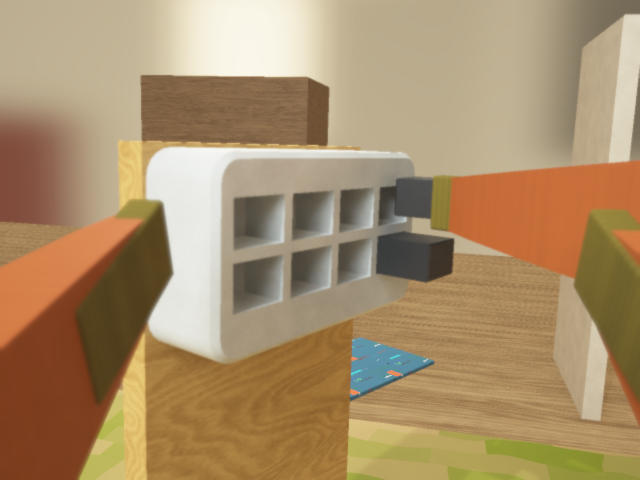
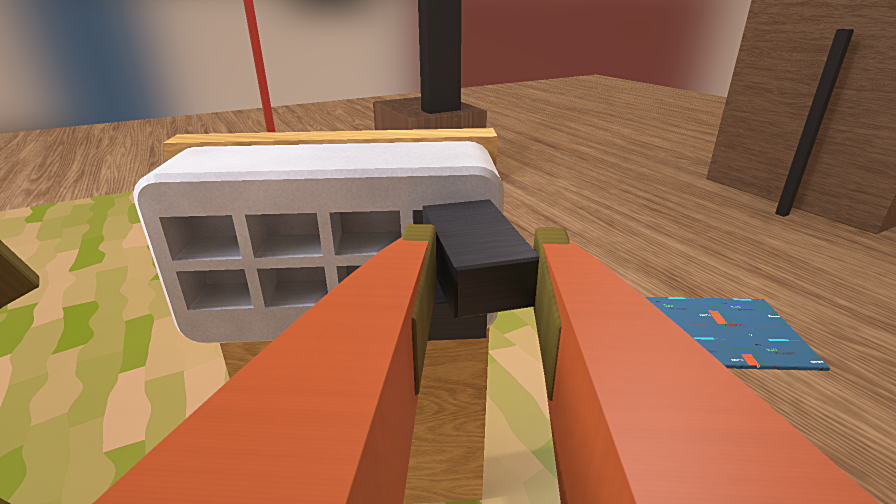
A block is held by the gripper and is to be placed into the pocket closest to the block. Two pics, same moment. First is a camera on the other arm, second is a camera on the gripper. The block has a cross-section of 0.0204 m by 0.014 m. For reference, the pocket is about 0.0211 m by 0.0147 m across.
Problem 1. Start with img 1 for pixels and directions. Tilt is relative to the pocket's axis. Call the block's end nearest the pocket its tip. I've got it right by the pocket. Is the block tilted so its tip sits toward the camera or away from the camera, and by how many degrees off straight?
Tip toward the camera, 10°

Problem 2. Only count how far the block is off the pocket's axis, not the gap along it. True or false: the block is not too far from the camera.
False

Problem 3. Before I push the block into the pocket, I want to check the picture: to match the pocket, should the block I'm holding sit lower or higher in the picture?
lower

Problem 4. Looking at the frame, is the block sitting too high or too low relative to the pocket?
Too high
